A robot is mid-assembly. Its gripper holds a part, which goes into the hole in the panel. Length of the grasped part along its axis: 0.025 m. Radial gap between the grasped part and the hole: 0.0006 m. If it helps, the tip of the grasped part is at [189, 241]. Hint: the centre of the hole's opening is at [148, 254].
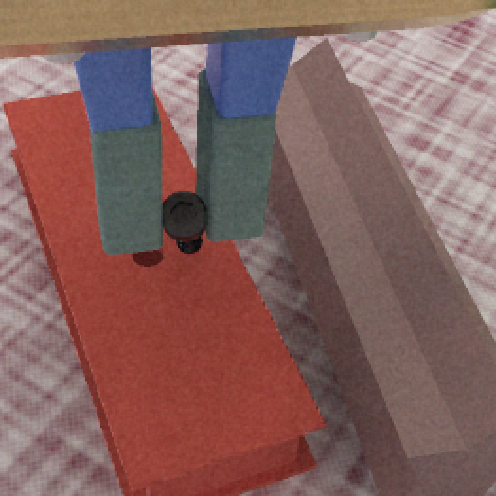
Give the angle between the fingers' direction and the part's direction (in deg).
31.6
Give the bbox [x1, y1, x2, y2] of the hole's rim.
[131, 242, 164, 266]
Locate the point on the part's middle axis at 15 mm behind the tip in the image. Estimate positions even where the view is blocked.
[186, 225]
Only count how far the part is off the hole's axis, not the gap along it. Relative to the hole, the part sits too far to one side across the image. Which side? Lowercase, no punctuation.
right
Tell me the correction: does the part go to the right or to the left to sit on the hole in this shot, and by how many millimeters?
To the left, 7.9 millimeters
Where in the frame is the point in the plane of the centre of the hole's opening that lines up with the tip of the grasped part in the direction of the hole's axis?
[189, 251]
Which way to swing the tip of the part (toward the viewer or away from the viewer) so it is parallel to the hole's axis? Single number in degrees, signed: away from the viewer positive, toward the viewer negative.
-32.1
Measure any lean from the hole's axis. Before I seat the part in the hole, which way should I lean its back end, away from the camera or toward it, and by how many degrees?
Away from the camera, by 32.1 degrees.
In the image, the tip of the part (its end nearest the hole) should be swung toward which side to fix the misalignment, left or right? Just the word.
left
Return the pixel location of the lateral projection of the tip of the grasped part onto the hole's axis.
[147, 244]
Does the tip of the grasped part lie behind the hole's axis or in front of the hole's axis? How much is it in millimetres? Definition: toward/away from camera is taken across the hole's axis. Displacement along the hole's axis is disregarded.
0.7 mm behind
